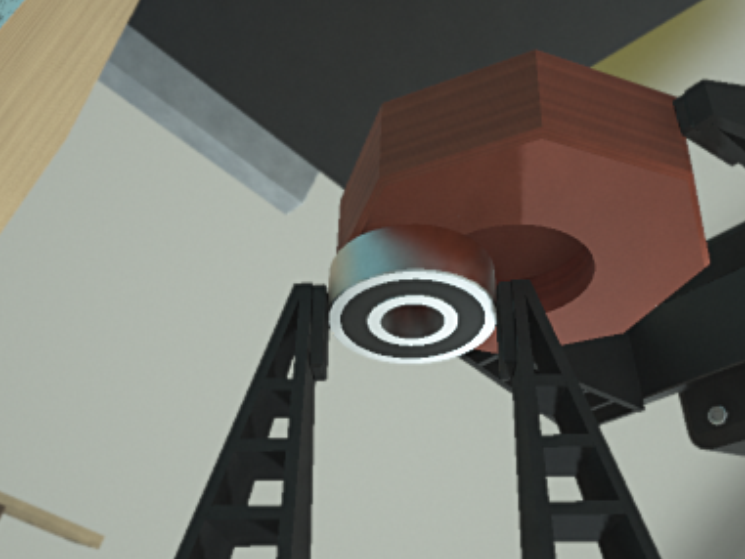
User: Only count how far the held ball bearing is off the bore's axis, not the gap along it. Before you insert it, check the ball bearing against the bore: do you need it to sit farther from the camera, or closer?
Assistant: Farther
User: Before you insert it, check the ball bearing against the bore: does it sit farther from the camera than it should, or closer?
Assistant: Closer
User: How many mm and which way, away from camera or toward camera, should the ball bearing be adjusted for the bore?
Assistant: 1.6 mm away from the camera.
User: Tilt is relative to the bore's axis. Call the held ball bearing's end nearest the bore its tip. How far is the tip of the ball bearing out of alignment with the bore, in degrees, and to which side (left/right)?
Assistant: 2 degrees, left
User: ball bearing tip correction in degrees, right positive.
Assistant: 2
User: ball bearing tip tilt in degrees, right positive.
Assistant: -2
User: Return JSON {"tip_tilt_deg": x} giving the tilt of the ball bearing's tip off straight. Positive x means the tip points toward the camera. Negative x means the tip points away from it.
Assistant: {"tip_tilt_deg": -2}
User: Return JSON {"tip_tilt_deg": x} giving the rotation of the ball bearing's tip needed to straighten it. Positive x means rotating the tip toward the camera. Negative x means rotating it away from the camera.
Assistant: {"tip_tilt_deg": 2}
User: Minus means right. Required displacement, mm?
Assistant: -17.0 mm
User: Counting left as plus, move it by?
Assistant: -17.0 mm
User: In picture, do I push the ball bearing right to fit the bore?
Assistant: Yes
